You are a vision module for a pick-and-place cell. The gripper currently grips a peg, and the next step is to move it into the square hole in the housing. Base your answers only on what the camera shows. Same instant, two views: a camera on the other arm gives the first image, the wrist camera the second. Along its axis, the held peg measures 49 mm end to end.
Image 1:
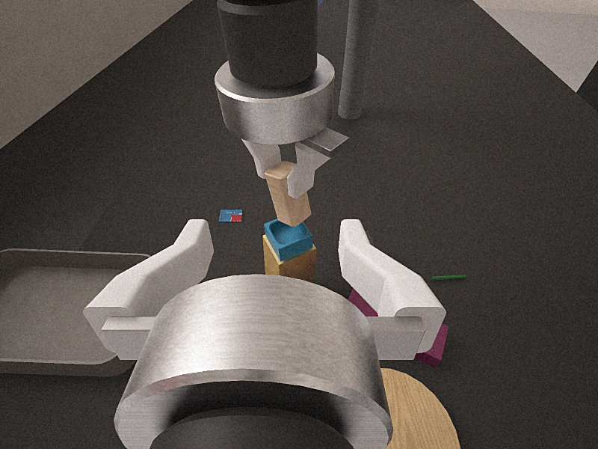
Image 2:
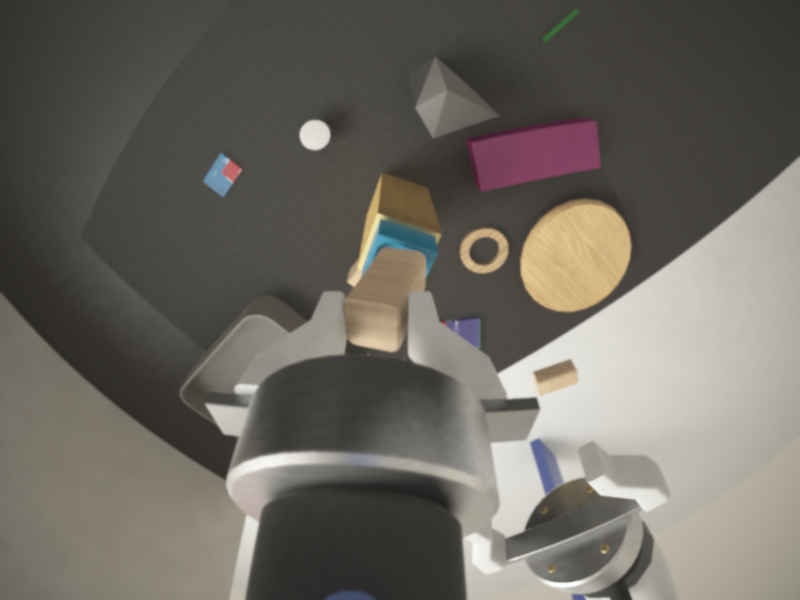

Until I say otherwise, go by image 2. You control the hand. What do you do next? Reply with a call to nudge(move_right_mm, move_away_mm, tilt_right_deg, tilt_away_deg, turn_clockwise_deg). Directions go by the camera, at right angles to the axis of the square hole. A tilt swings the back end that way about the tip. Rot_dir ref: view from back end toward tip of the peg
nudge(-2.7, 7.7, 15, 3, 20)
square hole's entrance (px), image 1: (287, 229)
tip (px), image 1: (294, 217)
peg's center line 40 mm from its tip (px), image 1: (285, 178)
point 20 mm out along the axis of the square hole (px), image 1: (286, 214)
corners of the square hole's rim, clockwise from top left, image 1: (267, 224), (294, 214), (308, 233), (280, 245)
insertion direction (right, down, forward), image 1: [0.04, 0.65, 0.76]
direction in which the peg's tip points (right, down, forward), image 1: [0.20, 0.79, 0.58]
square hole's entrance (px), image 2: (397, 269)
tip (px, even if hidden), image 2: (402, 269)
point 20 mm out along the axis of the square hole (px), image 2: (397, 290)
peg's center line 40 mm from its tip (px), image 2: (378, 314)
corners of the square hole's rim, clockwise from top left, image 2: (381, 240), (430, 256), (412, 295), (366, 281)
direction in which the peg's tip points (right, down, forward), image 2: [0.26, -0.54, 0.80]
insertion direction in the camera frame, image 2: [0.00, -0.60, 0.80]
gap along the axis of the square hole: 13 mm
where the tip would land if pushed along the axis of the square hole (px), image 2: (402, 257)
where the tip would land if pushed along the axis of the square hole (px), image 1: (295, 226)
